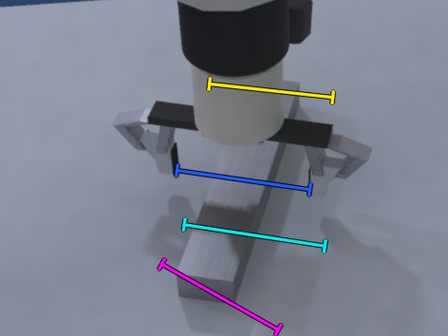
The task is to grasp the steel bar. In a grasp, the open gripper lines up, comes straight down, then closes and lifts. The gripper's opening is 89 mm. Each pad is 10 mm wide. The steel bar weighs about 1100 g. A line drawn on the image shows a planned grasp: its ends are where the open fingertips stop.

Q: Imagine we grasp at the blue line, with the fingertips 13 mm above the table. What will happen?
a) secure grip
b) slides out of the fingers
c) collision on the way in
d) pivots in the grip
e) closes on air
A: a
